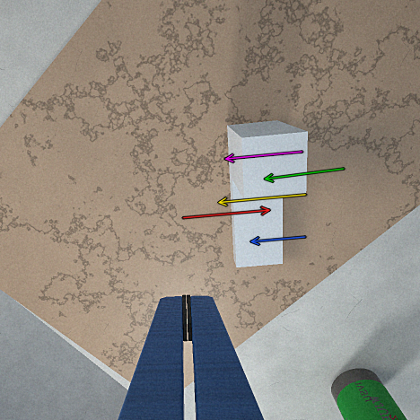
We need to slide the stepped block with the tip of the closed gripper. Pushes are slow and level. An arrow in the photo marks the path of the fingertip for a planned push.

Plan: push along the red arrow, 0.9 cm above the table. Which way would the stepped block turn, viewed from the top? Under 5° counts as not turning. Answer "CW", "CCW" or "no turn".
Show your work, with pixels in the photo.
The push goes from [183, 217] to [269, 210].
In the photo, it goes mostly right.
The center of mass is at [260, 178]. Projected to the push's height, it's at [255, 172].
The push's line passes below the center of mass.
Pushing right, below the center of mass, turns it counterclockwise.
Answer: CCW
